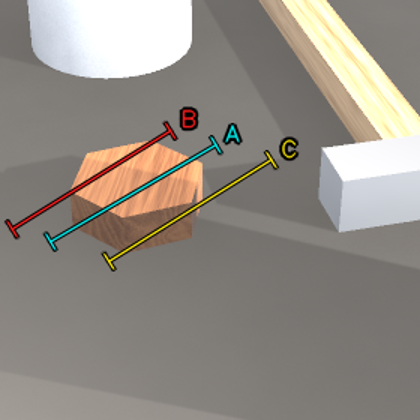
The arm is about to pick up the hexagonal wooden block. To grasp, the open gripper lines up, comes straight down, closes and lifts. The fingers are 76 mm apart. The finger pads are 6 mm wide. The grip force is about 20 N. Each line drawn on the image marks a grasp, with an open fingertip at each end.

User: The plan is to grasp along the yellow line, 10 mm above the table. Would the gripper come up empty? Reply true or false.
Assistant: true
